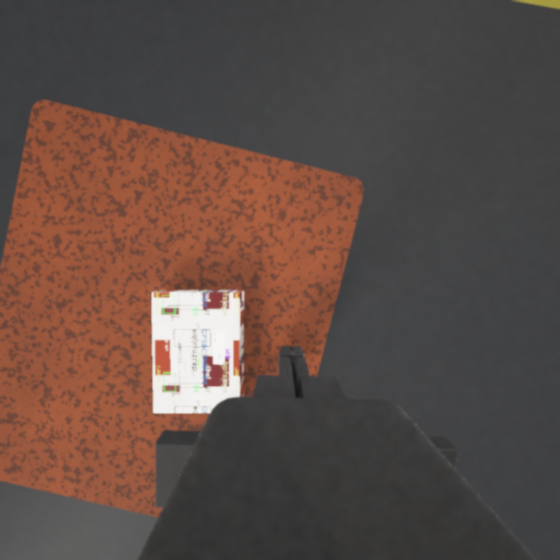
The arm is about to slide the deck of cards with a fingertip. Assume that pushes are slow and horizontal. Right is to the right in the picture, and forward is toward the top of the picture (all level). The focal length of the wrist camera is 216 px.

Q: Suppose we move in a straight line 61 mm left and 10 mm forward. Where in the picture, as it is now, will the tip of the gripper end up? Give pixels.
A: [209, 347]

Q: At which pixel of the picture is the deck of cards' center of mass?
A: [200, 349]

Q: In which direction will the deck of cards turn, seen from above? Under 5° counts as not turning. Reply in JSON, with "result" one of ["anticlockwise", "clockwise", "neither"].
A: {"result": "neither"}
